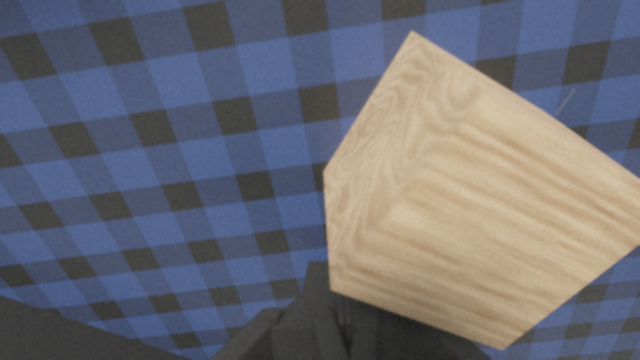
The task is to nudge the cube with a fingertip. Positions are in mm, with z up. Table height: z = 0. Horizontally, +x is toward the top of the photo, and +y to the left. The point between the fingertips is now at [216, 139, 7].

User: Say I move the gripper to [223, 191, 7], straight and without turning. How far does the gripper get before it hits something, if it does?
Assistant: All the way
